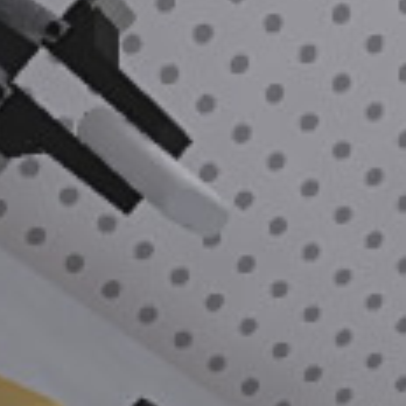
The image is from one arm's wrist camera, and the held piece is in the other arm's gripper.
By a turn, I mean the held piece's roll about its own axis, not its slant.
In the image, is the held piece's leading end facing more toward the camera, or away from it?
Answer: toward
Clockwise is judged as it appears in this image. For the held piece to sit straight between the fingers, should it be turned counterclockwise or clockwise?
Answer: clockwise
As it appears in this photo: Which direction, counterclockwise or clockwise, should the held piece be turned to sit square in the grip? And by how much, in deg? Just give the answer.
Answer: clockwise, 6 deg
